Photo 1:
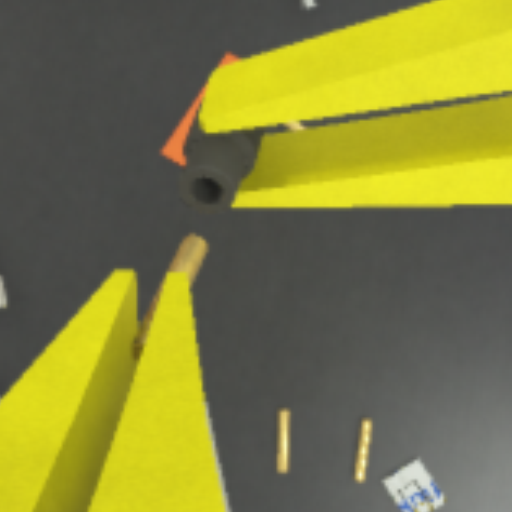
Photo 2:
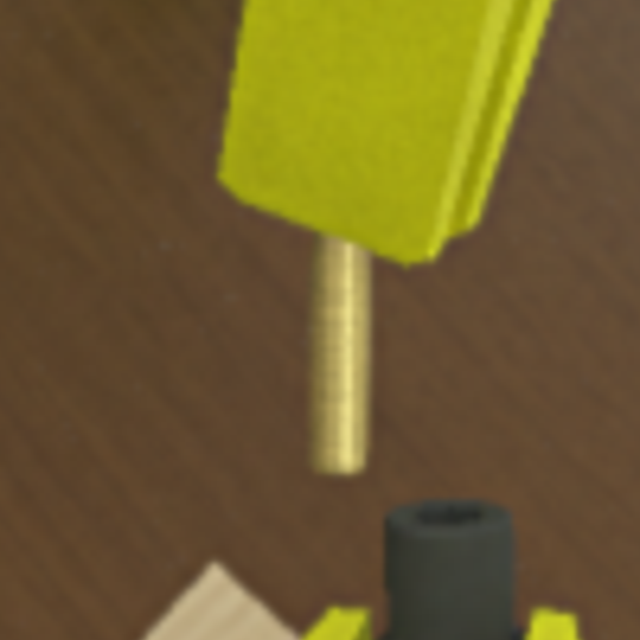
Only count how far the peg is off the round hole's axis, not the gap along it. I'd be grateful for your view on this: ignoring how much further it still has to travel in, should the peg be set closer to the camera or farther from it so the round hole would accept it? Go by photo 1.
closer
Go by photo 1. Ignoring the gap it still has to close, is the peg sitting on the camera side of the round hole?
No
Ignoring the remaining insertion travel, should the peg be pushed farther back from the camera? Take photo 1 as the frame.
No.
